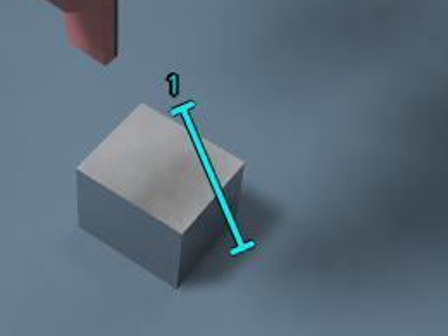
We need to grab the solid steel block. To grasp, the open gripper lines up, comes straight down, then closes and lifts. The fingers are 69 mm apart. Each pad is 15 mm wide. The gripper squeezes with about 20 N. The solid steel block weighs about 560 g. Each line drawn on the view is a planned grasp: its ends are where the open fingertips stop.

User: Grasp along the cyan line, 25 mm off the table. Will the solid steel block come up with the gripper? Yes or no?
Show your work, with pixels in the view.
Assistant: Open fingertips: [182, 108] and [242, 247]
Way in: clear.
The fingers overlap it by 13 mm from their tips.
They meet a corner or a slope.
That's too steep for friction to hold.
Answer: No
